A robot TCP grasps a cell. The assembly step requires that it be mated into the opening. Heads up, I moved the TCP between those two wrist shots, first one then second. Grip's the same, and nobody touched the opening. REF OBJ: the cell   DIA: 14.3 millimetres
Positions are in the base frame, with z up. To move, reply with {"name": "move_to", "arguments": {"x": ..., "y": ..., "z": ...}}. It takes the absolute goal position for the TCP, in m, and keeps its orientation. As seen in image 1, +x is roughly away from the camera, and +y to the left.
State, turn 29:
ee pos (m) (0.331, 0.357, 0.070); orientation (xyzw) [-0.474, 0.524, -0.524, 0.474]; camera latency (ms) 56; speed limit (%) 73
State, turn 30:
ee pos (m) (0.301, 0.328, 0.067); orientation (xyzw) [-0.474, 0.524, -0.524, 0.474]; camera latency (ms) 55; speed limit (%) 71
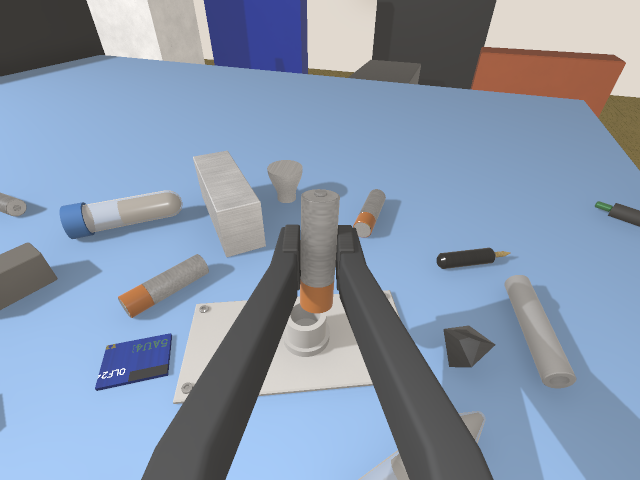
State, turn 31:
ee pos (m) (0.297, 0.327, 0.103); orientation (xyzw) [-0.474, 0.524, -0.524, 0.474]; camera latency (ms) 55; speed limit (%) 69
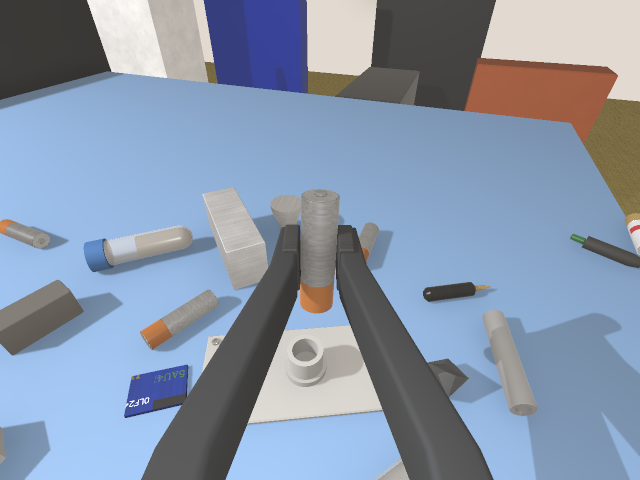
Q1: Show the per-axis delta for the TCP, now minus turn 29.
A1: (-0.034, -0.030, 0.033)
